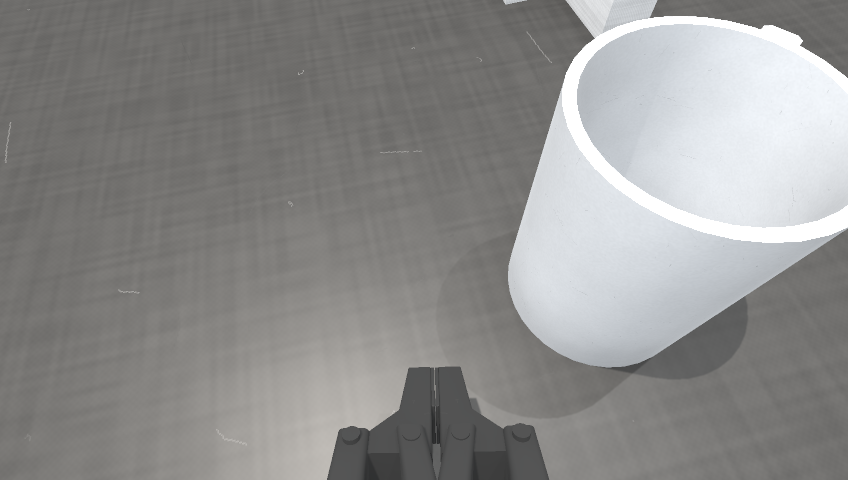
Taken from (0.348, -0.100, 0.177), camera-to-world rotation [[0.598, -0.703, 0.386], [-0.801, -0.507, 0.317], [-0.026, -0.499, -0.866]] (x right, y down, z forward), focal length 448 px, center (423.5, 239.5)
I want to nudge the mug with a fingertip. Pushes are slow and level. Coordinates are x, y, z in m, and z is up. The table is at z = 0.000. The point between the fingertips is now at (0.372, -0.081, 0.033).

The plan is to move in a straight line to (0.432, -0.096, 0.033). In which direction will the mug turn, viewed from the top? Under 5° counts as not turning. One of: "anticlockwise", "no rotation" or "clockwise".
no rotation
